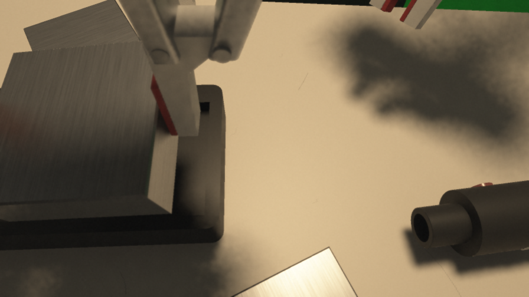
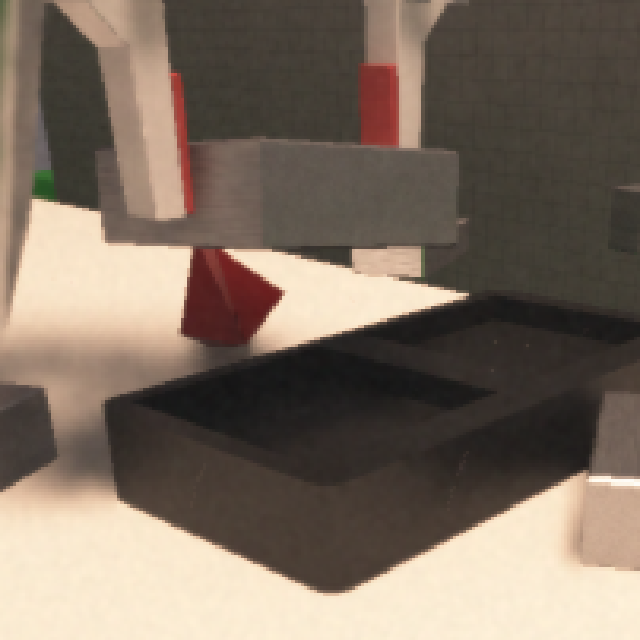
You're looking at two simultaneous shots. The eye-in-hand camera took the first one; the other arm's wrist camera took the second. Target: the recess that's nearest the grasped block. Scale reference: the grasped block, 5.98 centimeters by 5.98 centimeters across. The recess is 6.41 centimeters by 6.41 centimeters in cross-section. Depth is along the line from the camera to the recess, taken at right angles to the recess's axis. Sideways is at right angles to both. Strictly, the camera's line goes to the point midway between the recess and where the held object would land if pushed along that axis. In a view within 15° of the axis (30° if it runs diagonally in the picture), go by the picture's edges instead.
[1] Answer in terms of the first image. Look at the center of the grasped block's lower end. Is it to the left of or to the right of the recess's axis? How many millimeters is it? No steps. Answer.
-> Left, 10.0 mm
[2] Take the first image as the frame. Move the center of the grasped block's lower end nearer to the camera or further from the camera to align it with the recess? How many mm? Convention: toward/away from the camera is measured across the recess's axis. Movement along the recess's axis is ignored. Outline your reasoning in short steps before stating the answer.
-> The first image: lower end at [104, 141], recess at [142, 154]
The second image: lower end at [280, 245], recess at [315, 396]
Let g be the gap along the axis, d the offset away from the first image's camera, and s the offset to the right in the first image
s ≈ -10.0 mm
In the first image it looks 11.4 mm out along the axis: 0.55 g + 0.83 d + 0.04 s = 11.4
In the second image it looks 36.1 mm out along the axis: 0.95 g - 0.06 d - 0.3 s = 36.1
Solving: g = 34.3 mm, d = -8.5 mm
Final answer: Further, 8.5 mm
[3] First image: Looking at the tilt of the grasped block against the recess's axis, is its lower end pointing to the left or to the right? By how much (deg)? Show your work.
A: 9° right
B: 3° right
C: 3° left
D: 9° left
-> Lower end at [104, 141]
20 mm back along its center line: [72, 116]
If it were straight, that would be at [81, 111]
The difference has a component of 10.1 px to the left
At about 3.21 px/mm, that's 10.1 / 3.21 = 3.1 mm
Its rear end leans asin(3.1 / 20) = 9° that way, so its lower end points to the right
Final answer: A
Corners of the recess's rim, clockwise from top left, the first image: [90, 104], [209, 101], [204, 214], [59, 219]
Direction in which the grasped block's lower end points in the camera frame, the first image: [0.10, 0.41, 0.91]
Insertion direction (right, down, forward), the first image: [-0.02, 0.50, 0.87]
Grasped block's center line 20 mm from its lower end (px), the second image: [278, 155]
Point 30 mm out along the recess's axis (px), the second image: [309, 272]
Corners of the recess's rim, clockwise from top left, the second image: [130, 401], [320, 346], [498, 392], [310, 465]
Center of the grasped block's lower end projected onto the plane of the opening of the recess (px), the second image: [290, 383]
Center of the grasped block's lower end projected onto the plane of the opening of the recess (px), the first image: [132, 178]
